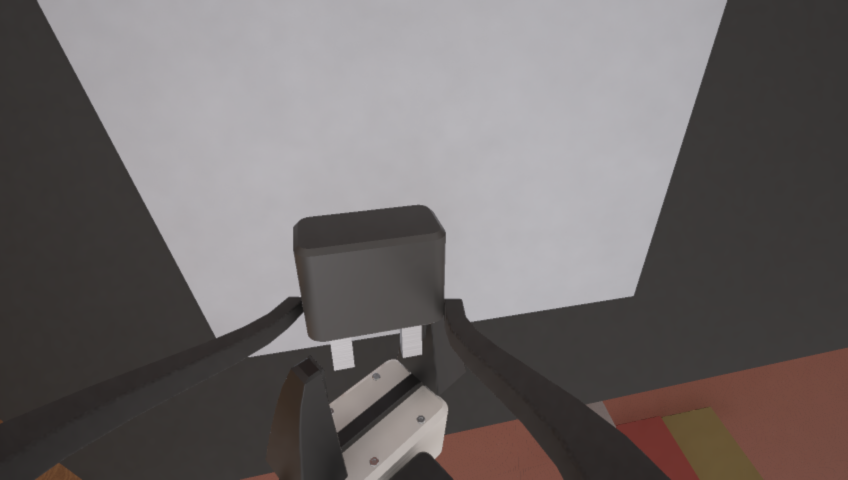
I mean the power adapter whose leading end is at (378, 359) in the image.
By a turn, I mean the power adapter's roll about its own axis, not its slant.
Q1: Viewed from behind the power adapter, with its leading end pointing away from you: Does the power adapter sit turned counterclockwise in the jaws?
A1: yes

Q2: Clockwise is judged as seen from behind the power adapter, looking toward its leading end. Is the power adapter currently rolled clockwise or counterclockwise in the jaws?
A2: counterclockwise
